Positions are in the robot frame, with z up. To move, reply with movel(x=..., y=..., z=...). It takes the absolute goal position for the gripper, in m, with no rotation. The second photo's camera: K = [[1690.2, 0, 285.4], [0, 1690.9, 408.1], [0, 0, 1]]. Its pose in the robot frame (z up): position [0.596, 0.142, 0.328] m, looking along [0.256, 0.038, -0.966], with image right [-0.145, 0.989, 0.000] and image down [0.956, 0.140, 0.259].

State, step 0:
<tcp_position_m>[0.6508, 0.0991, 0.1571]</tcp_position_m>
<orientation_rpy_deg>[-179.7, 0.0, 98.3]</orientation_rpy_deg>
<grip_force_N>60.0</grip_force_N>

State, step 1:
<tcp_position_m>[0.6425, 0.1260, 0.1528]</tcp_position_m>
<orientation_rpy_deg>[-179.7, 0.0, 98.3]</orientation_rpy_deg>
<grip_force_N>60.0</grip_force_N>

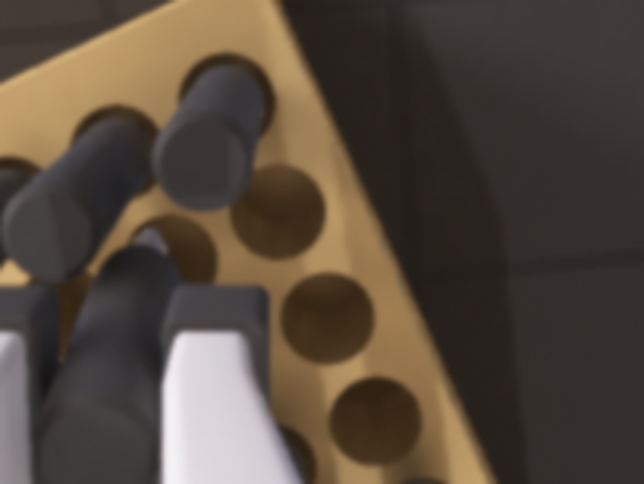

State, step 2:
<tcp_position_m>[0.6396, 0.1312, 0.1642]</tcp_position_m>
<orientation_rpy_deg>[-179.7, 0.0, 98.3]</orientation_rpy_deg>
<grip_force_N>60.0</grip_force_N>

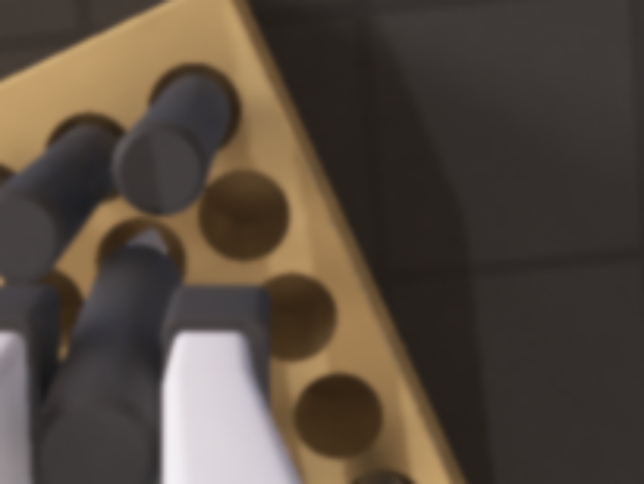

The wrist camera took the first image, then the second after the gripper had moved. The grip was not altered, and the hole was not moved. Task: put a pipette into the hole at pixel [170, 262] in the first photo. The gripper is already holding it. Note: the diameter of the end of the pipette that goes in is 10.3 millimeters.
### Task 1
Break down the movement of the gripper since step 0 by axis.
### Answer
[-0.0112, 0.0321, 0.0071]
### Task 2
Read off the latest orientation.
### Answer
[-179.7, 0.0, 98.3]
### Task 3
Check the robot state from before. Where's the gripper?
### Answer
[0.6396, 0.1312, 0.1642]
